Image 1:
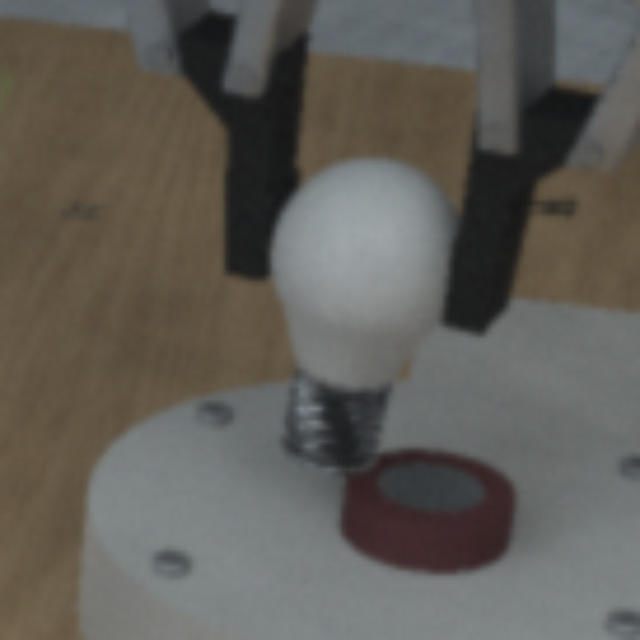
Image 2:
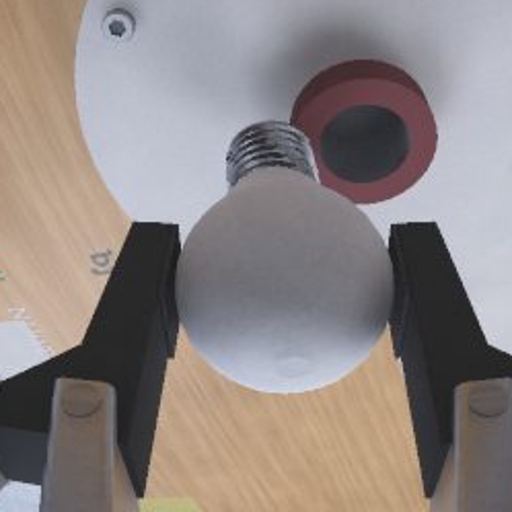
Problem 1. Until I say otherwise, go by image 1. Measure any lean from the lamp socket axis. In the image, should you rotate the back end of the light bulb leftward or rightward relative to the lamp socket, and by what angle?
Leftward, 4°
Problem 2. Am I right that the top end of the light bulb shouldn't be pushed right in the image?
Yes
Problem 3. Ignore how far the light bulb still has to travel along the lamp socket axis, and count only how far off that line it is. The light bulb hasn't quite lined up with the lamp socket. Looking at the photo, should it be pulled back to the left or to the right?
It should be pulled back to the right.
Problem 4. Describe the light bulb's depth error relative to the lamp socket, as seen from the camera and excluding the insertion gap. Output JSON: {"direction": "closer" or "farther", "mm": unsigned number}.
{"direction": "farther", "mm": 4.5}
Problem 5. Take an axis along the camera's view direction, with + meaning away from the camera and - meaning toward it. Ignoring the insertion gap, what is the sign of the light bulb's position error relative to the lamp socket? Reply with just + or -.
+
